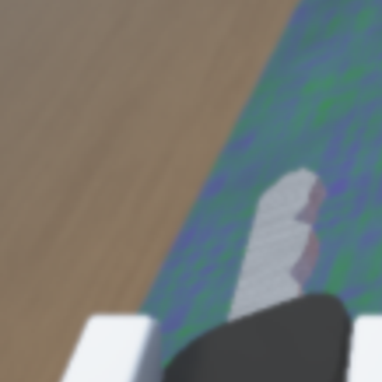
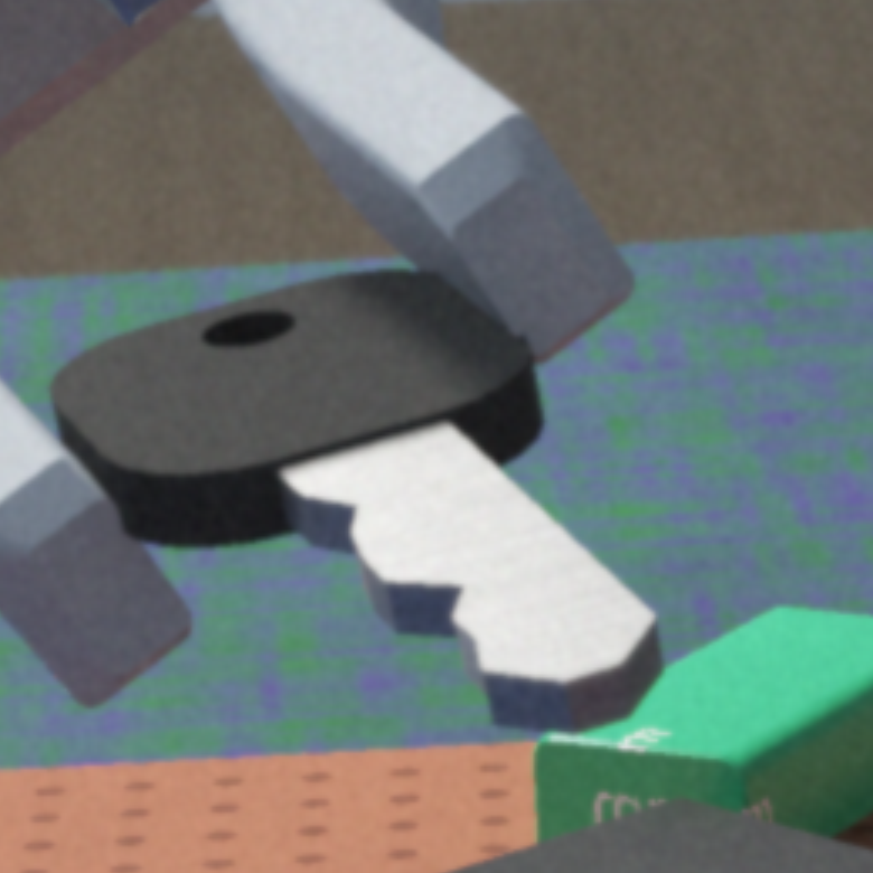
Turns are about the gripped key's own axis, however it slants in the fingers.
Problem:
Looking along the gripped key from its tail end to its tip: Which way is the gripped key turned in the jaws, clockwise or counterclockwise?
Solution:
counterclockwise
